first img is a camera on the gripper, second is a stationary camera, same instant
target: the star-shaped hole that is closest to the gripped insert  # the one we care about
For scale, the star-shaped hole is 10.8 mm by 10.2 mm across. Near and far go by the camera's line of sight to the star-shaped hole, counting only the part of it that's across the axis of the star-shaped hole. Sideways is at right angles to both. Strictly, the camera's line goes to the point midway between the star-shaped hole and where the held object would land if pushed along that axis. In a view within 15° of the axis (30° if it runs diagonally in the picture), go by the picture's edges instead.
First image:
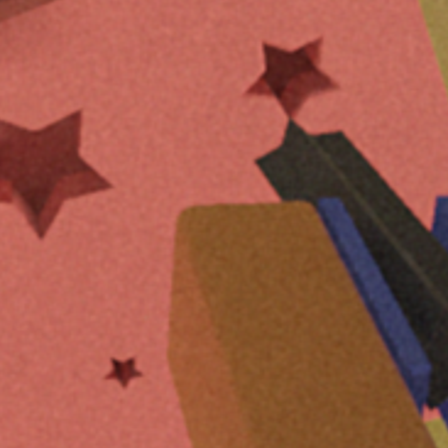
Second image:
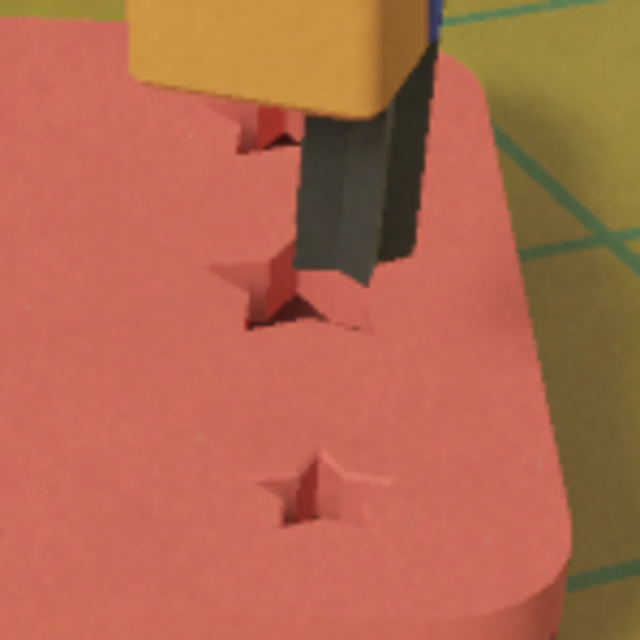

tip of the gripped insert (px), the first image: [300, 157]
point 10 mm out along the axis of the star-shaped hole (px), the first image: [311, 112]

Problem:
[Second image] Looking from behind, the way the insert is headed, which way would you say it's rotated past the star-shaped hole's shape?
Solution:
Clockwise.

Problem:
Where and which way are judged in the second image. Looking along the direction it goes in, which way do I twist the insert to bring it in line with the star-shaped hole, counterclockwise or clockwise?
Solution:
Twist it 21° counterclockwise.

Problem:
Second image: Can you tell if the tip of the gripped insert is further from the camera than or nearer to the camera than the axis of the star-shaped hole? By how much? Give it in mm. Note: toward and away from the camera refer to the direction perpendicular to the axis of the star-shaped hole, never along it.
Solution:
further, 3.6 mm
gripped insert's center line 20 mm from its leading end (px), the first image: [368, 245]
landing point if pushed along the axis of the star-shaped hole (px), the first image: [259, 83]
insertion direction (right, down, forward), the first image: [-0.01, -0.37, 0.93]
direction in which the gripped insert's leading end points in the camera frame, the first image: [-0.08, -0.34, 0.94]
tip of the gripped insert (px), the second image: [347, 252]
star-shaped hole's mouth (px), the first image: [290, 77]
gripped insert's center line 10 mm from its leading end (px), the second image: [358, 141]
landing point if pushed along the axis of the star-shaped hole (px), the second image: [328, 466]
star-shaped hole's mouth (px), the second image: [323, 491]
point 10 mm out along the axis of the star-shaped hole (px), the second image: [332, 385]

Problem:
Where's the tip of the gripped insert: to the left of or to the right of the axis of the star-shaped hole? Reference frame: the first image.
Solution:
left
